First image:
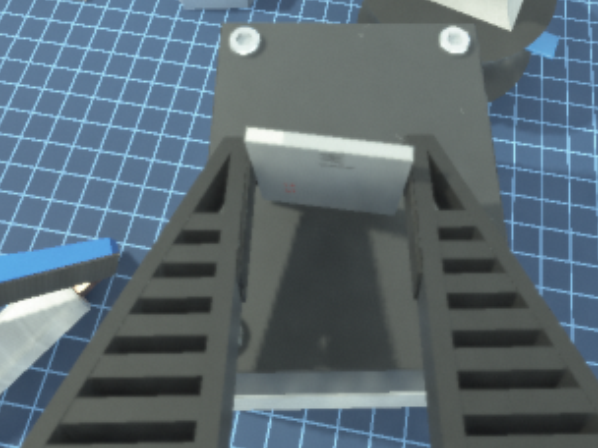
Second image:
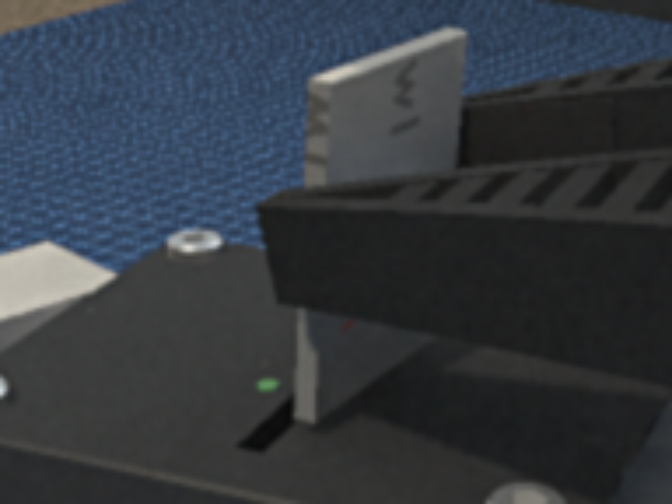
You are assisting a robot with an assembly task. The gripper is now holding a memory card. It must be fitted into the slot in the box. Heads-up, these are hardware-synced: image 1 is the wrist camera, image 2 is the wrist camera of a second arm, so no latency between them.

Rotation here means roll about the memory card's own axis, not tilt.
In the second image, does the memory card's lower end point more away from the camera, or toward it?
away
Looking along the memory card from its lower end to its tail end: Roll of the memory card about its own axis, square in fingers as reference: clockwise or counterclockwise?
counterclockwise
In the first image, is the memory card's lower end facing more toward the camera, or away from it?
away
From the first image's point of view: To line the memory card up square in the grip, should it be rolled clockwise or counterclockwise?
counterclockwise
